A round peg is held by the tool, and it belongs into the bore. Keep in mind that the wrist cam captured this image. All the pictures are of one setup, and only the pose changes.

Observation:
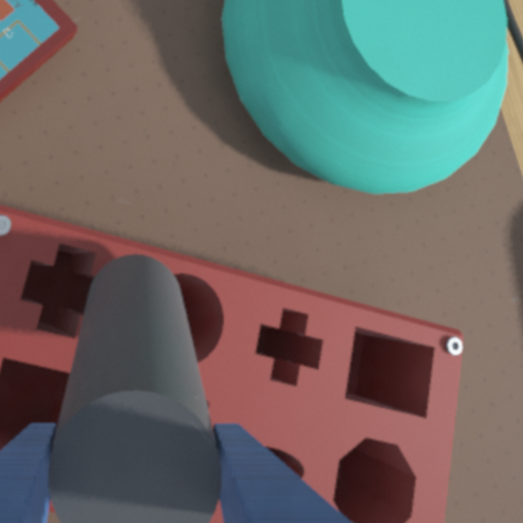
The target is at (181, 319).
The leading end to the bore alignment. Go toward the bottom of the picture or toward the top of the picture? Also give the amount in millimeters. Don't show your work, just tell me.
2.1 mm down
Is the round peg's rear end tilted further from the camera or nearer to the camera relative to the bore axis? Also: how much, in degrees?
12 degrees nearer
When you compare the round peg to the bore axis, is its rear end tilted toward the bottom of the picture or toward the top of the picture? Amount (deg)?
16 degrees down
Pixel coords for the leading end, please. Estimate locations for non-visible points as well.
(134, 300)

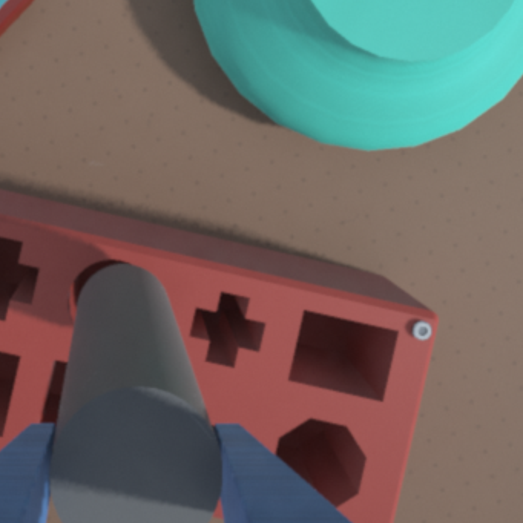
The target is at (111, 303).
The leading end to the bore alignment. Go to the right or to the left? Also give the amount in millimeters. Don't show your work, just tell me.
3.5 mm left
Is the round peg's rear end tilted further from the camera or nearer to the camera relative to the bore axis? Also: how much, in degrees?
2 degrees nearer
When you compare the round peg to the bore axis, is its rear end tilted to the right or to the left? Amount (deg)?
2 degrees right
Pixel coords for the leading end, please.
(123, 310)
